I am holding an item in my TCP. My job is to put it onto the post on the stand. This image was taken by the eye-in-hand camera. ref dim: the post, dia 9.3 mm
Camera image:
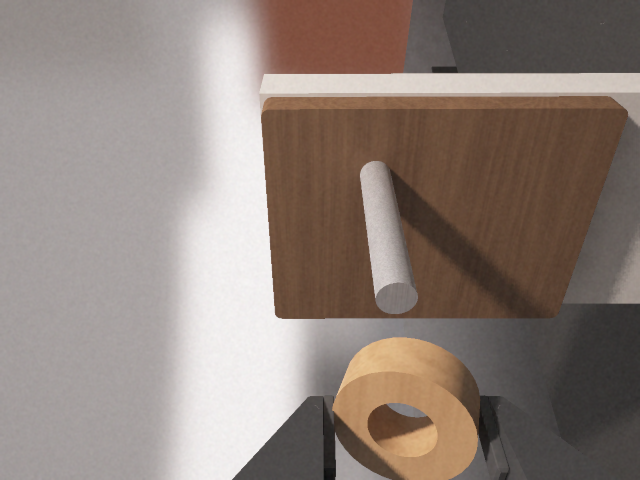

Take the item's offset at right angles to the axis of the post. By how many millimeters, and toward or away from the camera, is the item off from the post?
1.6 mm away from the camera.
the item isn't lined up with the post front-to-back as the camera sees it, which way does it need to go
forward, toward the camera
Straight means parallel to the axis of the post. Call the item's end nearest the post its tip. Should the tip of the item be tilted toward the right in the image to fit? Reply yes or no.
no
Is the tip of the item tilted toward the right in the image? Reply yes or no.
yes
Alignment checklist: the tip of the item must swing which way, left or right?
left
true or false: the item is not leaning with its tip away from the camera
false
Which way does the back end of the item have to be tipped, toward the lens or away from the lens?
Away from the lens
